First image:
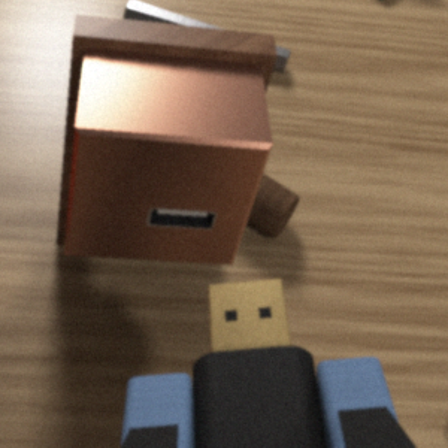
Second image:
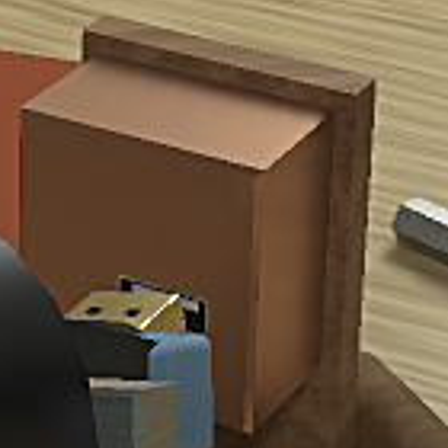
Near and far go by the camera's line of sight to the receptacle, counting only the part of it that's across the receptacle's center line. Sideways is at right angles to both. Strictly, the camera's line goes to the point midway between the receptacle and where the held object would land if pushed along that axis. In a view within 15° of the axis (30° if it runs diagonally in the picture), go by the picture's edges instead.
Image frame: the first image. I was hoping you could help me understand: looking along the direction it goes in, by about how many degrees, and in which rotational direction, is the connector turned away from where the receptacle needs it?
14.5° counterclockwise
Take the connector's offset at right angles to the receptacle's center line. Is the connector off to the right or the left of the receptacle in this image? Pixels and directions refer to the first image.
The right
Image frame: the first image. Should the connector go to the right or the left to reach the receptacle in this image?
The left
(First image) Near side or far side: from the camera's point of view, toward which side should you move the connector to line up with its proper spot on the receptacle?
Far side
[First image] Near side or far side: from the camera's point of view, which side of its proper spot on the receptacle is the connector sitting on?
Near side
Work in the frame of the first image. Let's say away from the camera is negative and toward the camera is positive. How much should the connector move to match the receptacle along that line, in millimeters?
-10.4 mm
